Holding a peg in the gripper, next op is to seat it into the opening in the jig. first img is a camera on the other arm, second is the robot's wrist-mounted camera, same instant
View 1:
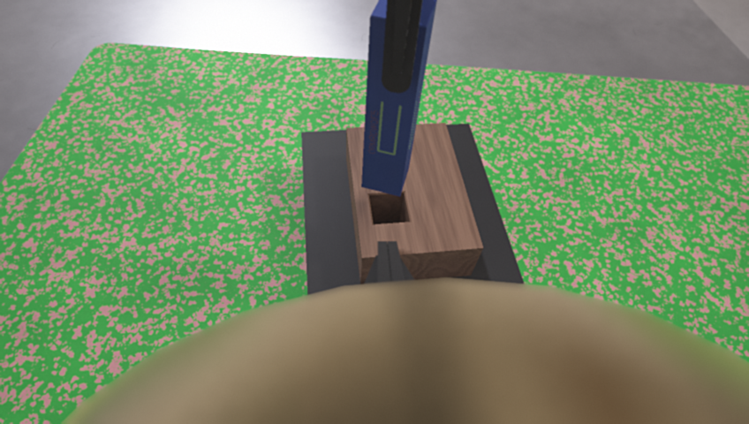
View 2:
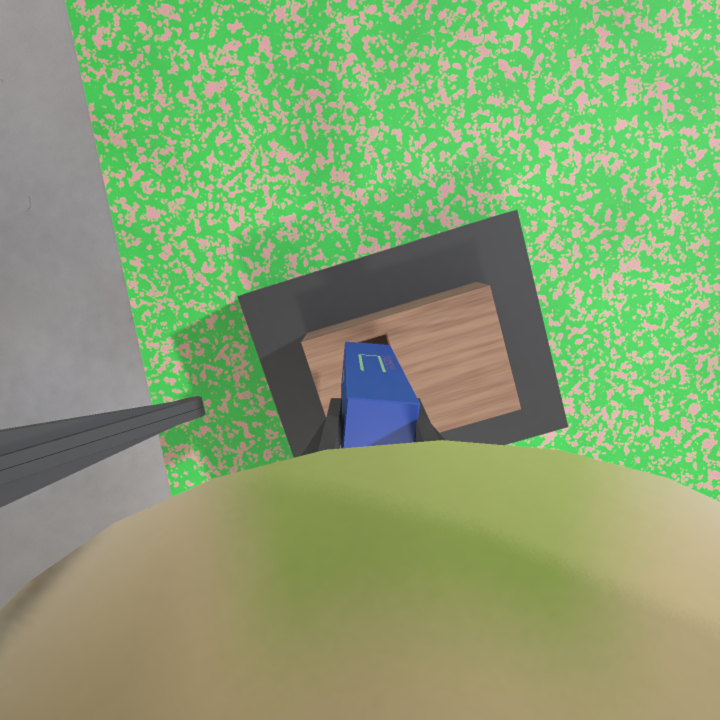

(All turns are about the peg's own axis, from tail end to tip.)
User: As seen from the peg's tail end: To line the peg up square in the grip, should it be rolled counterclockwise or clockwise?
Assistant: Counterclockwise

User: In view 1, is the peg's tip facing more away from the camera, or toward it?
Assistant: Away

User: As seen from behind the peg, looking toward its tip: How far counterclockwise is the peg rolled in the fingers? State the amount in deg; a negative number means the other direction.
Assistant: -5
